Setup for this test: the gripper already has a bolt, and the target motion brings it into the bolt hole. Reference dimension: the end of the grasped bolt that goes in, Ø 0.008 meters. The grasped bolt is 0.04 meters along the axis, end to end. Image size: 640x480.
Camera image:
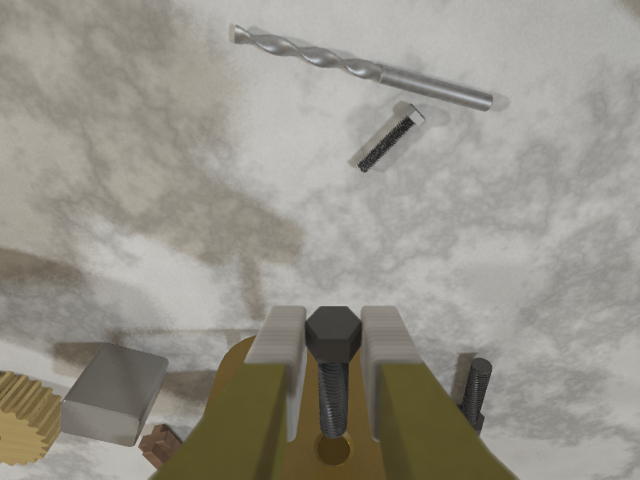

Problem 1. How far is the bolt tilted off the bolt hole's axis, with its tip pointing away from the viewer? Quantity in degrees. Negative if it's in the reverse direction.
0
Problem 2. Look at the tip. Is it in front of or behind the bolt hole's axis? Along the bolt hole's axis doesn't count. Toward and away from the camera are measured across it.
behind
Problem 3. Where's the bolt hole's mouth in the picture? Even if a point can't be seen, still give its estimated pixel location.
(333, 446)
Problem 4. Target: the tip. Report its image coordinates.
(333, 426)
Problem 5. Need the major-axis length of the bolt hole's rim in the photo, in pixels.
33 px
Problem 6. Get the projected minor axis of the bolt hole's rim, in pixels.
32 px
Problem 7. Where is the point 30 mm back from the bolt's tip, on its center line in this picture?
(333, 351)
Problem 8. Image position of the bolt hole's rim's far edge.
(333, 430)
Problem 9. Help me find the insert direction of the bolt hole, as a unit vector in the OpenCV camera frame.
[0.00, 0.86, 0.51]
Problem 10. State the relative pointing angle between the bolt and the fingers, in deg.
68°
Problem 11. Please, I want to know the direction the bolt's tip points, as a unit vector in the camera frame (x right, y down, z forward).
[0.00, 0.86, 0.51]
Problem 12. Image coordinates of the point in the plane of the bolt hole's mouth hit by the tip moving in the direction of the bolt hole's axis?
(333, 435)
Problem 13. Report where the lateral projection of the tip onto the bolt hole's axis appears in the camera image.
(333, 436)
